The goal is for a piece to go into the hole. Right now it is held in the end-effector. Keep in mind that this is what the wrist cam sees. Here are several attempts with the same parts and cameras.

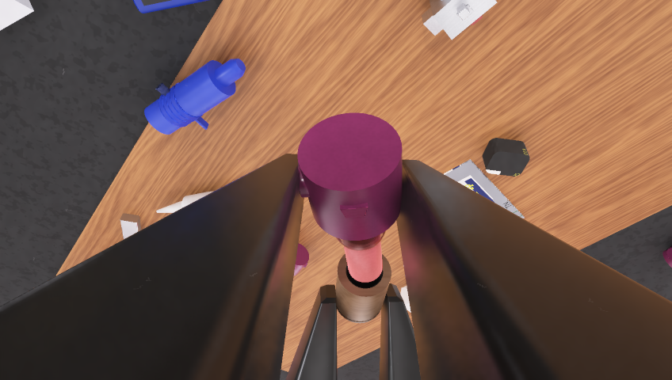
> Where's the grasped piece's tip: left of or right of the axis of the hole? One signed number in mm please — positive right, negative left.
+0.1
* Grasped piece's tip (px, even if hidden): (365, 267)
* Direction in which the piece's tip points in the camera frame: [0.12, 0.61, 0.79]

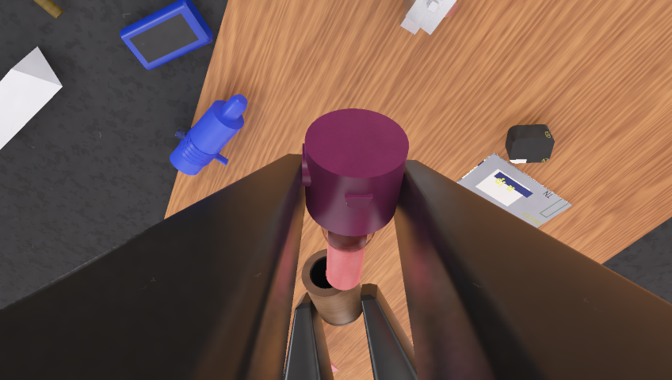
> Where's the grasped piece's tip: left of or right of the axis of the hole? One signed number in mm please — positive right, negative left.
+4.1
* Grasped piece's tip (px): (343, 275)
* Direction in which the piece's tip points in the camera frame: [-0.04, 0.68, 0.73]
